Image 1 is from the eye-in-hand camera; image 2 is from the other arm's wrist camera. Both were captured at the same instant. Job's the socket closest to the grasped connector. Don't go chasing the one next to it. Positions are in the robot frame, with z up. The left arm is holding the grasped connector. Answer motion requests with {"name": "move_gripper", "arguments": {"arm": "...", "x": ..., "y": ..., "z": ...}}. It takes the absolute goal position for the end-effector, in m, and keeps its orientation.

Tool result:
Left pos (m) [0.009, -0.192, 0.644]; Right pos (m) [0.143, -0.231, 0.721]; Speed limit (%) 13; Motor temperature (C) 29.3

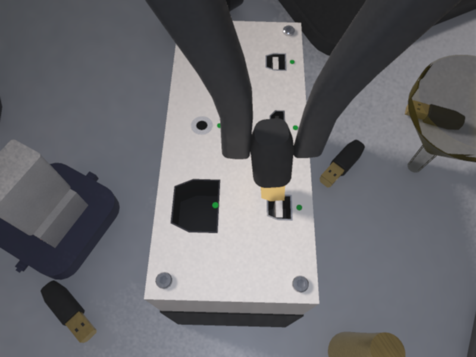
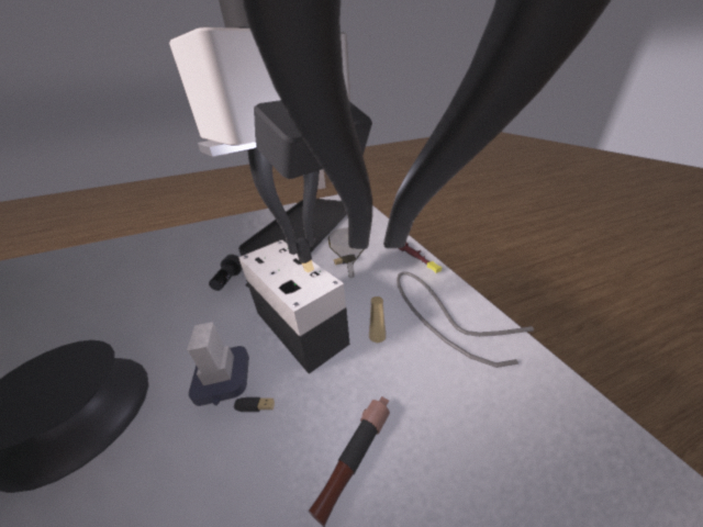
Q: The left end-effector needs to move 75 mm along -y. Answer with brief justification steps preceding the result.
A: Now at [0.009, -0.192, 0.644]
Move by [0.000, -0.075, 0.000]
x: 0.009 + 0.000 = 0.009
y: -0.192 - 0.075 = -0.267
z: 0.644 + 0.000 = 0.644
Answer: {"name": "move_gripper", "arguments": {"arm": "left", "x": 0.009, "y": -0.267, "z": 0.644}}
